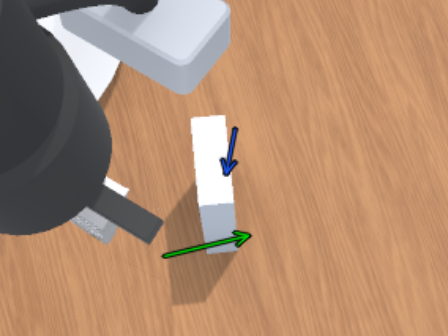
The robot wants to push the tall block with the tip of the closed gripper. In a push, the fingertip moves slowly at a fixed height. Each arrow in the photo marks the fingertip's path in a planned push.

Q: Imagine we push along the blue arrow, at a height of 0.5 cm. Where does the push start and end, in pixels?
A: From (235, 128) to (226, 173)

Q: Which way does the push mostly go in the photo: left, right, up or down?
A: down

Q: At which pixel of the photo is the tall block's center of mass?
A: (215, 187)

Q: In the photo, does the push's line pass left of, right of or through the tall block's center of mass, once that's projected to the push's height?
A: Through it

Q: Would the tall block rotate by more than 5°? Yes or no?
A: No
